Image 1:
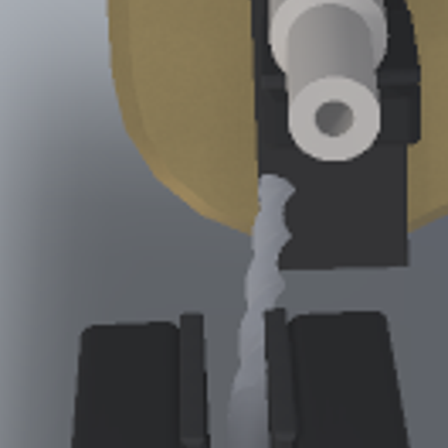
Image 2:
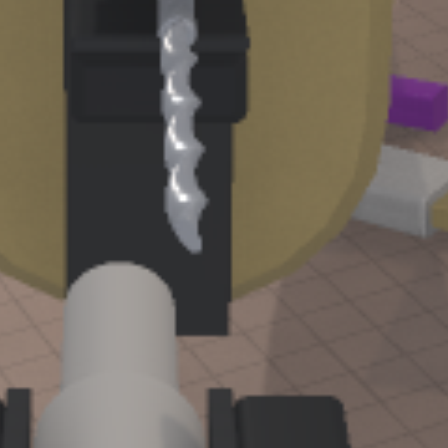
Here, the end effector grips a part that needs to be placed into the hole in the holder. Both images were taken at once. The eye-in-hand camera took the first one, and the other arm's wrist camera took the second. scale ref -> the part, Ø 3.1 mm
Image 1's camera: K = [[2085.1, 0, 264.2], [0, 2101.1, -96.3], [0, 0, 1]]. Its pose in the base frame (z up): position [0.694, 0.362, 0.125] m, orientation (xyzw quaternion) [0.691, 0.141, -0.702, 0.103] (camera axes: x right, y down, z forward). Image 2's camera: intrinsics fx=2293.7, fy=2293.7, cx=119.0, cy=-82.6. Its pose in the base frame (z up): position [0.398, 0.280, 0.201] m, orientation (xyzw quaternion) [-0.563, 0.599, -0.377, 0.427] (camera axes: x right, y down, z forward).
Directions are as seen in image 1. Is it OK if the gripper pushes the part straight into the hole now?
Not yet. Tilt the part's rear end 3° right, pivoting on its leading end. Move the part 0.50 cm right and 0.48 cm closer to the camera. Then guide it straight in.
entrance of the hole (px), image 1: (334, 119)
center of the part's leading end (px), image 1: (277, 184)
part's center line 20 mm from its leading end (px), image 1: (262, 311)
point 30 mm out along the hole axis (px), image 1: (347, 309)
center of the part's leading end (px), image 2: (188, 235)
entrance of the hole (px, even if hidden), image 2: (119, 312)
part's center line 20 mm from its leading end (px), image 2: (181, 103)
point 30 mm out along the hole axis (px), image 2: (119, 131)
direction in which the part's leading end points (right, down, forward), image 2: [0.00, 0.39, -0.92]
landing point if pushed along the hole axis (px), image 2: (189, 248)
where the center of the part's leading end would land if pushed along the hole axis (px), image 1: (277, 173)
